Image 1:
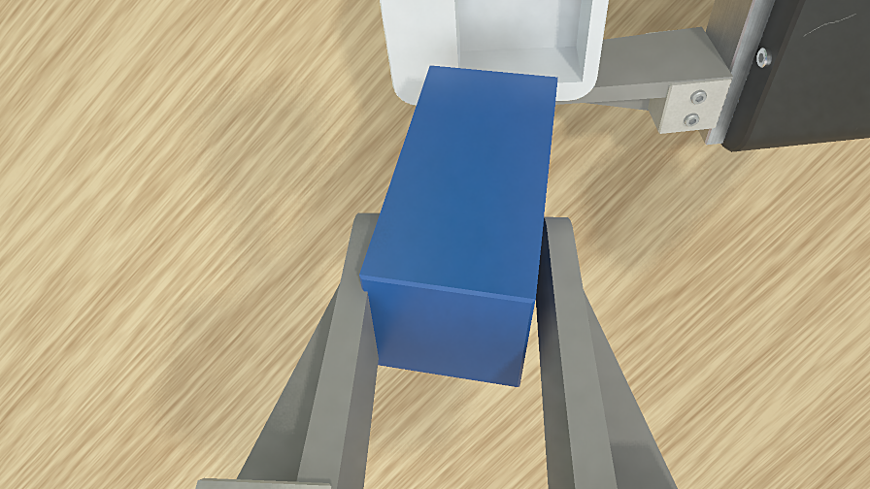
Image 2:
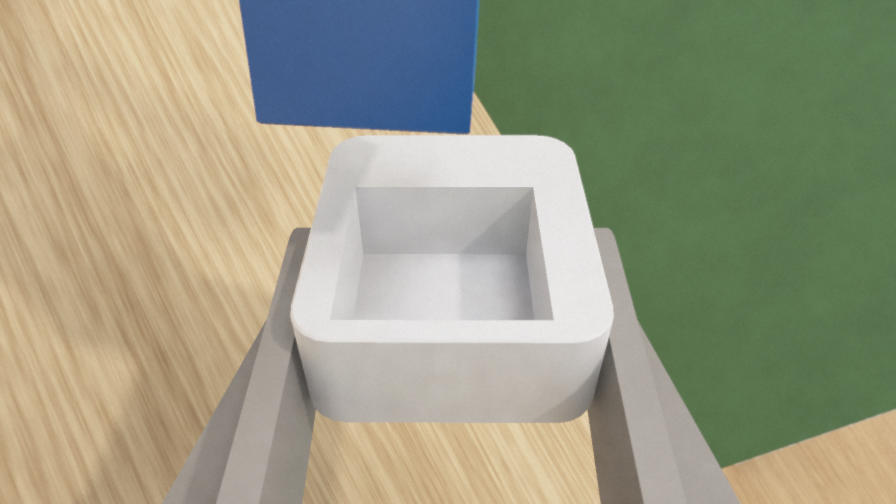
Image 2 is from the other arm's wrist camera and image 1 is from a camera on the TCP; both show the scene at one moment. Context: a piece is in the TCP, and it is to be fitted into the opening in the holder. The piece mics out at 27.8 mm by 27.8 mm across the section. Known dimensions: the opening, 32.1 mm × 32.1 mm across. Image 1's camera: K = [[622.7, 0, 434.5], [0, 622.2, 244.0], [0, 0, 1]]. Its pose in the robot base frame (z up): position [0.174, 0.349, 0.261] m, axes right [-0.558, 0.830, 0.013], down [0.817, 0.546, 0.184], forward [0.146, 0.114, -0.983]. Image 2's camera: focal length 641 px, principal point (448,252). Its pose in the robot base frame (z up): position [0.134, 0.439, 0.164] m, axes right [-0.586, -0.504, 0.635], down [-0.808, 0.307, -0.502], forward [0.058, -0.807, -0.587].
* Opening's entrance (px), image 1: (522,29)
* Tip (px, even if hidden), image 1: (490,121)
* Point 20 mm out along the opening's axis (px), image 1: (526,78)
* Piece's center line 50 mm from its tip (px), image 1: (454,292)
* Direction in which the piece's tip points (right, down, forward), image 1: [0.18, -0.75, 0.64]
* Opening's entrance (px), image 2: (443,246)
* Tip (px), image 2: (379,93)
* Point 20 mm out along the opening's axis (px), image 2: (442,139)
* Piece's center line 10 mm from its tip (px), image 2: (376,23)
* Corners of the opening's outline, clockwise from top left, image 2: (355,186), (533,187), (554,320), (329,320)
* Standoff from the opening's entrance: 22.8 mm
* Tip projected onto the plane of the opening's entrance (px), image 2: (388,214)
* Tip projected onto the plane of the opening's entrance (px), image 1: (489,63)
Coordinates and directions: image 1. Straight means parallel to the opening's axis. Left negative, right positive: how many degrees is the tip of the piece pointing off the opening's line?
8°
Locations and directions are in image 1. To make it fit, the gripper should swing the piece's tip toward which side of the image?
Left
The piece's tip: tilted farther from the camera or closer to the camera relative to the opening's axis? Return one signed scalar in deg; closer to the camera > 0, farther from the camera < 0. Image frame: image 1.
-2
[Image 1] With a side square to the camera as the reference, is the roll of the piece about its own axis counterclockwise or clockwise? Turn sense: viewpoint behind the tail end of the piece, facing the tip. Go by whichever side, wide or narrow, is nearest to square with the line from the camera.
Counterclockwise
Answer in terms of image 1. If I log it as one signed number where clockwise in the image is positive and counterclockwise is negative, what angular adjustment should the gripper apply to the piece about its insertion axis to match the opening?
-3°
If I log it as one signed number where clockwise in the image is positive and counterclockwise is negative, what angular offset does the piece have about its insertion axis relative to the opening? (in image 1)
3°
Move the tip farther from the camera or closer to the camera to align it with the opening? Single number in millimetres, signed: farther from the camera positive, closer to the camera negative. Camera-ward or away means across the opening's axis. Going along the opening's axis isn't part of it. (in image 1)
-8.9
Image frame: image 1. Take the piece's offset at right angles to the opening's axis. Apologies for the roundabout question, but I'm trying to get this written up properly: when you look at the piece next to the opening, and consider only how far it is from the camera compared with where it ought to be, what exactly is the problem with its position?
It's too far from the camera
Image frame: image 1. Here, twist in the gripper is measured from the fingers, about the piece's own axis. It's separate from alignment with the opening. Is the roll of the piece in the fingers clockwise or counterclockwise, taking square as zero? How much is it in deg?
0 degrees
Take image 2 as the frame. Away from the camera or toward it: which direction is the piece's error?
Away from the camera.
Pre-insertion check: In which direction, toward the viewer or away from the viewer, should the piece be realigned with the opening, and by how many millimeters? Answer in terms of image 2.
Toward the viewer, 8.8 mm
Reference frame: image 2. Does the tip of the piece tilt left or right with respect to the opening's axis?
Left
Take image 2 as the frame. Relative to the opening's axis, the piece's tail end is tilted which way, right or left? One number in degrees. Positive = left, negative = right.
-2
